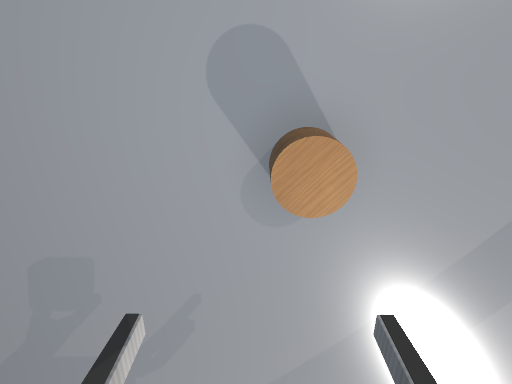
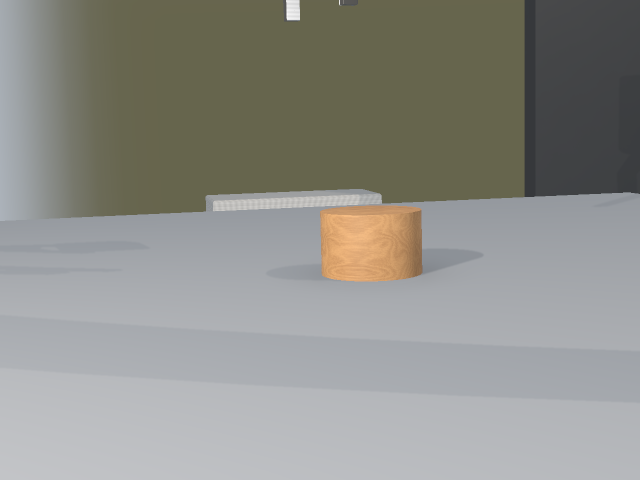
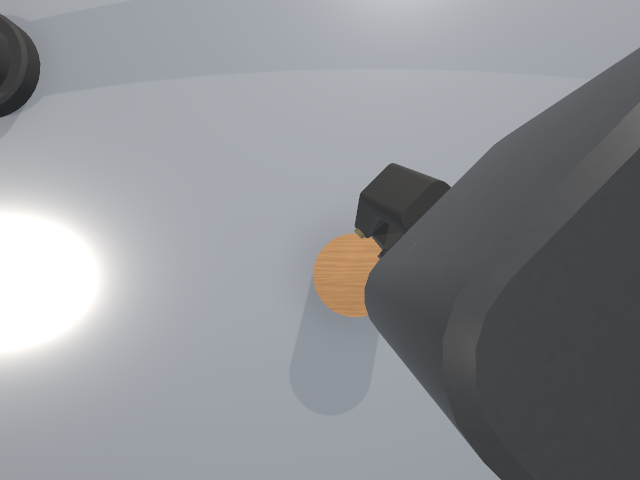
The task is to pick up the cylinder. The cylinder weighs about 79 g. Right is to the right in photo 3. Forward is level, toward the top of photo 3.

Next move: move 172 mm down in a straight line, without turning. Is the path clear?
No.
